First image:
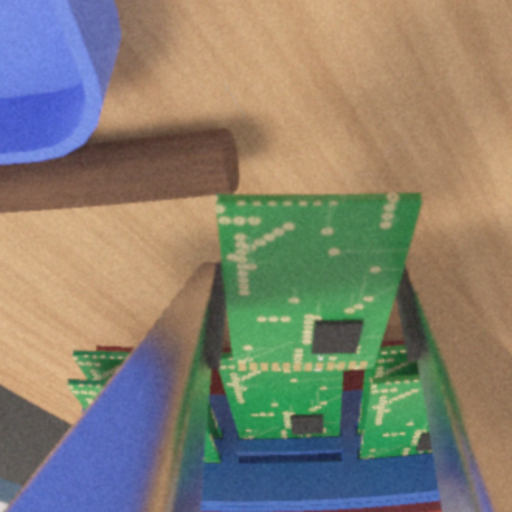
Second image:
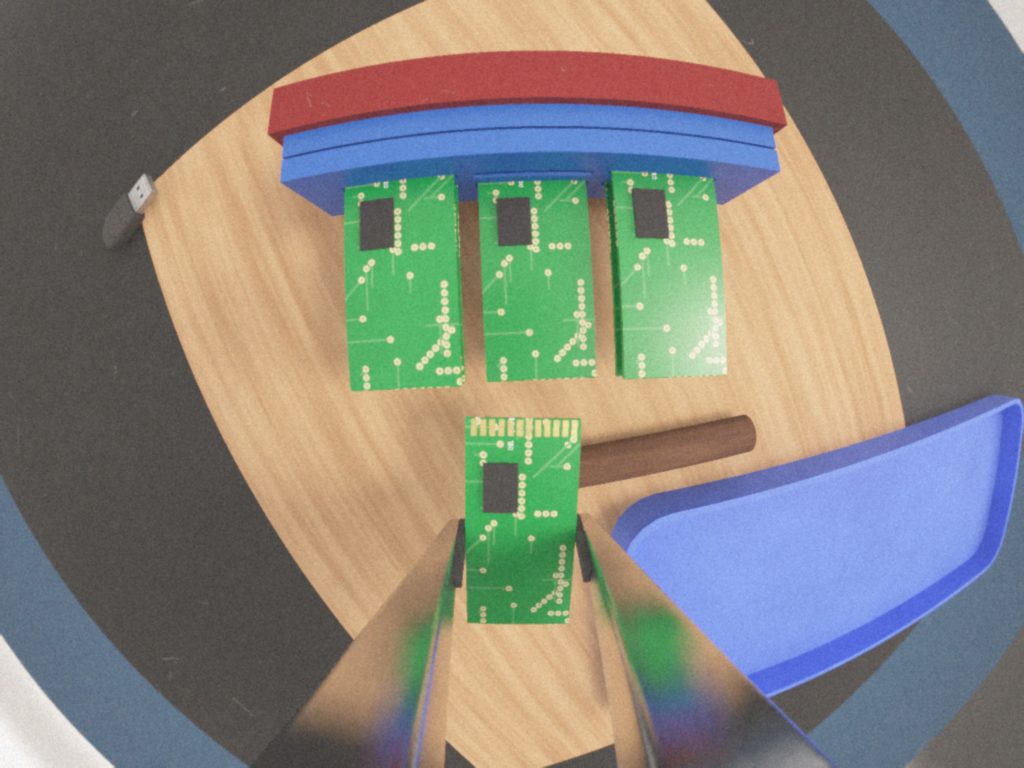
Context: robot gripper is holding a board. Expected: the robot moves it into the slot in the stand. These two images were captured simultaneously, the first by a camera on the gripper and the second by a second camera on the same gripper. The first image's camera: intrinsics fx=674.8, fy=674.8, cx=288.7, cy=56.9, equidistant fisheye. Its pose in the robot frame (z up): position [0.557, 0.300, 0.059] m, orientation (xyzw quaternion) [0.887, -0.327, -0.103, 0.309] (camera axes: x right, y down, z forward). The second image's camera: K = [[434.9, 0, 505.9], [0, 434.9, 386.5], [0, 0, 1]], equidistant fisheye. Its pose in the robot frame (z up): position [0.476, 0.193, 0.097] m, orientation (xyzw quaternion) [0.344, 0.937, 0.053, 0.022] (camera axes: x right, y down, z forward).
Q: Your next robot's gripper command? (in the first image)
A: Swing the board's back end 3° left and 3° away from the camera, pivoting on its tip. Shift the board 5 mm left. Then slide it straight in.
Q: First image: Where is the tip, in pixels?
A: (303, 367)
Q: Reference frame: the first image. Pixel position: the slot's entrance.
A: (289, 457)
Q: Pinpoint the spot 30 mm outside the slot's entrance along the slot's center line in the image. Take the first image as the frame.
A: (284, 416)
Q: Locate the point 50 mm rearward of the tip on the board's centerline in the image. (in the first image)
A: (318, 212)
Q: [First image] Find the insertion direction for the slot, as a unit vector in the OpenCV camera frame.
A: [0.04, 0.79, 0.62]
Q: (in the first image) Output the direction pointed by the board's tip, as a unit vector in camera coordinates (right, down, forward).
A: [-0.02, 0.76, 0.65]
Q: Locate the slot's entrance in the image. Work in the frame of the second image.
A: (533, 173)
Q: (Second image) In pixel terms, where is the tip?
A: (523, 417)
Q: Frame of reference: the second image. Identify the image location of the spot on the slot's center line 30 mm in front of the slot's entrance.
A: (540, 304)
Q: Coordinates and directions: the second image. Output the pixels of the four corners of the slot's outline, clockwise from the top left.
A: (474, 173), (592, 171), (590, 174), (475, 177)
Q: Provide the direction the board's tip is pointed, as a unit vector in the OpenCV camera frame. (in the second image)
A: [0.02, -1.00, -0.07]
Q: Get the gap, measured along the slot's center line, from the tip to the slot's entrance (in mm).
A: 54 mm
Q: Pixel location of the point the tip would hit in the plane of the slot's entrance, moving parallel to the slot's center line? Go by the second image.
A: (512, 174)
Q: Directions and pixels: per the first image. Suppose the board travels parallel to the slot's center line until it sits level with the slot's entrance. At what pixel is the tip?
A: (308, 455)
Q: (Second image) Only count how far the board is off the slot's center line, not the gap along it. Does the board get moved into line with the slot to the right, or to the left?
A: right
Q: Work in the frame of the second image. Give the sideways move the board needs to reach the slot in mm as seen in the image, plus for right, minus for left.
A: +5 mm
